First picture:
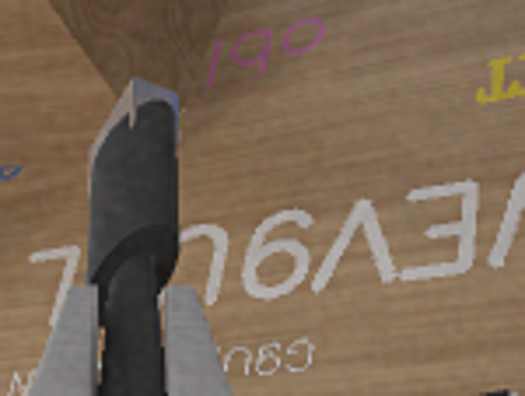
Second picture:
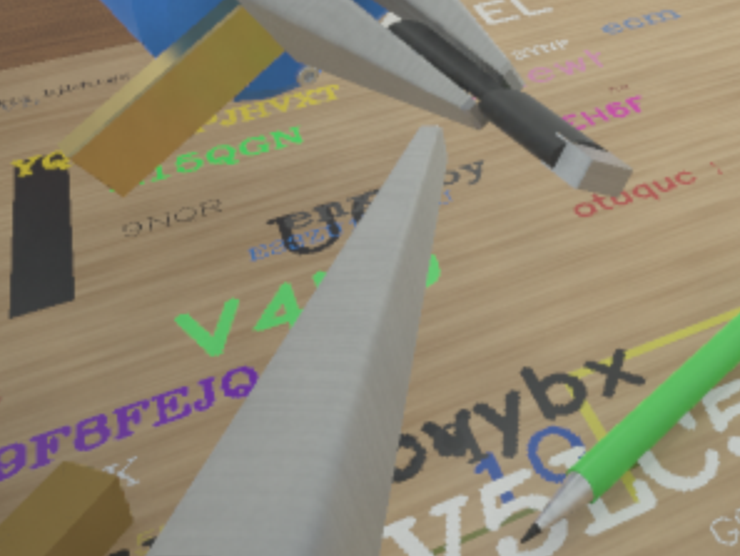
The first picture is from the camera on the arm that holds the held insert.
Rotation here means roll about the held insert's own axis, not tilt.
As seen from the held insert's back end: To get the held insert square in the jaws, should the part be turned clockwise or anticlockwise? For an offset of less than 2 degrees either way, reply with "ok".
Anticlockwise
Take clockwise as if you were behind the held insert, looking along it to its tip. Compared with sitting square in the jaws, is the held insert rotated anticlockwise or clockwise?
Clockwise
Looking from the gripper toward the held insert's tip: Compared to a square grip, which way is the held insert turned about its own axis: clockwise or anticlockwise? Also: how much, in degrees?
Clockwise, 25 degrees
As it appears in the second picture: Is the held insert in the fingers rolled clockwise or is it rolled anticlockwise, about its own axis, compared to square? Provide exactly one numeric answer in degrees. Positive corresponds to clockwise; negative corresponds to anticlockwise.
-25
